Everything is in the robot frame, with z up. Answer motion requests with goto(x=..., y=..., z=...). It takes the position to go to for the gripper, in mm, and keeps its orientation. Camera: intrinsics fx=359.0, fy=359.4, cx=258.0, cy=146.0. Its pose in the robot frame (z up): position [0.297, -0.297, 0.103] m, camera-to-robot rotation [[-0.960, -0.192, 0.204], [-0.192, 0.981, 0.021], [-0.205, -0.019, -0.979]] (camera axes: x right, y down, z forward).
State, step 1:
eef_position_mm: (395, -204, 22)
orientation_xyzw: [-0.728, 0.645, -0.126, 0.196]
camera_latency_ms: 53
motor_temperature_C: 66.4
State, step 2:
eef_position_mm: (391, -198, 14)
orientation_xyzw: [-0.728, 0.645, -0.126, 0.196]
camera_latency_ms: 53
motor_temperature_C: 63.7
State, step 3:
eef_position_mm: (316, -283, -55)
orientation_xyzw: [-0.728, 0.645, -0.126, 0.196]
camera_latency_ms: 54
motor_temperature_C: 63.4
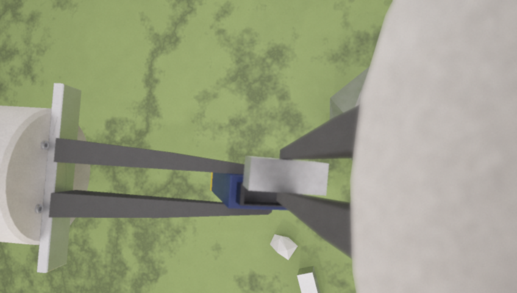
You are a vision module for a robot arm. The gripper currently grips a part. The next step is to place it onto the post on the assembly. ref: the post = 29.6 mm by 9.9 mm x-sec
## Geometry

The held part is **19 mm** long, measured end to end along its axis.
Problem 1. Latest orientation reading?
[-0.728, 0.645, -0.126, 0.196]

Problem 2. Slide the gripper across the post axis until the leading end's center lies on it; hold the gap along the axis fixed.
goto(x=317, y=-272, z=-54)

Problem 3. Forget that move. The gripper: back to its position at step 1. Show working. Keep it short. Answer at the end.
Now at (316, -283, -55)
Move by (79, 79, 77)
x: 316 + 79 = 395
y: -283 + 79 = -204
z: -55 + 77 = 22
=> goto(x=395, y=-204, z=22)
